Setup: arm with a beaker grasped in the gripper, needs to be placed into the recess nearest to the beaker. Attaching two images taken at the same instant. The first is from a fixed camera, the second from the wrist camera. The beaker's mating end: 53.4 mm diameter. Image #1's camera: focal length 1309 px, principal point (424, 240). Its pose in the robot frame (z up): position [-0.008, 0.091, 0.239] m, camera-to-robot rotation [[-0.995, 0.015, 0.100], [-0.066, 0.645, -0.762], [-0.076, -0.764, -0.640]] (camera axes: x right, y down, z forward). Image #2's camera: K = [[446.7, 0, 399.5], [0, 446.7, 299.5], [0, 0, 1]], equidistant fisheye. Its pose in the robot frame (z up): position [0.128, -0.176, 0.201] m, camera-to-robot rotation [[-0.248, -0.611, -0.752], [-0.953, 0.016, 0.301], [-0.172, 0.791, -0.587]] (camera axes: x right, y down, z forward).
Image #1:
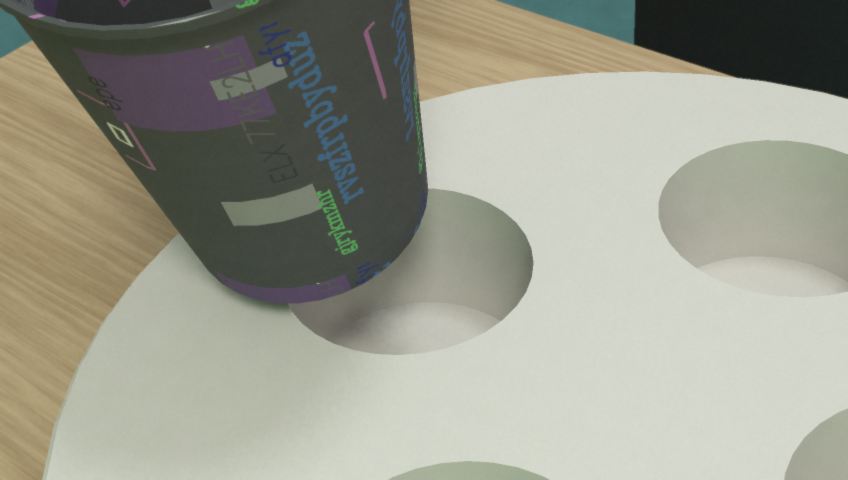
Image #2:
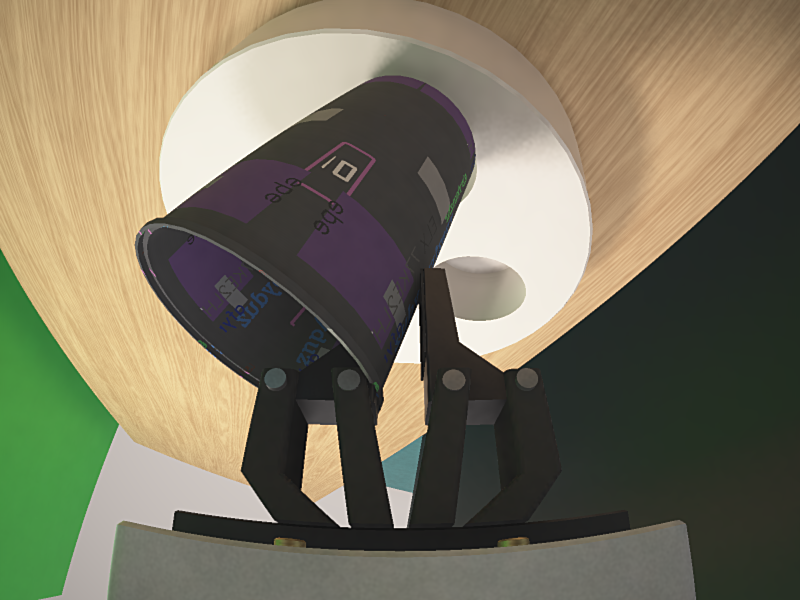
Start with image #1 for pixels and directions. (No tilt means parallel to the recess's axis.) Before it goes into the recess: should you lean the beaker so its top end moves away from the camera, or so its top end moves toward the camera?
away
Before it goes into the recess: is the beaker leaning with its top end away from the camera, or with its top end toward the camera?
toward
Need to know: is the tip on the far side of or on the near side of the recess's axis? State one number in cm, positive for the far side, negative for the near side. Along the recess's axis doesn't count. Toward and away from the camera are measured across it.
1.0
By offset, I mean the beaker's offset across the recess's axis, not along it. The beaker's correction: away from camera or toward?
Toward the camera.
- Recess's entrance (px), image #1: (407, 265)
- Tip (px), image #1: (308, 200)
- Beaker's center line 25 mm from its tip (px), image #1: (279, 127)
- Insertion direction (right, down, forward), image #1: [0.08, 0.76, 0.64]
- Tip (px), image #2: (405, 142)
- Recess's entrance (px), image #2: (410, 167)
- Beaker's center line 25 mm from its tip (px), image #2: (372, 179)
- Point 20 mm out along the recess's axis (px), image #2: (402, 197)
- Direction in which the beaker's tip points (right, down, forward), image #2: [0.43, -0.72, 0.54]
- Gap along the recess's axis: 1.4 cm
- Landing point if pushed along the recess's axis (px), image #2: (411, 122)
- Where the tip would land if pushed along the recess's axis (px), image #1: (316, 250)
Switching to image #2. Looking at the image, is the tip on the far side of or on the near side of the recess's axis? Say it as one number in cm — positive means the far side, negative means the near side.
-2.1
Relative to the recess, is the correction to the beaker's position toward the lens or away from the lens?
Away from the lens
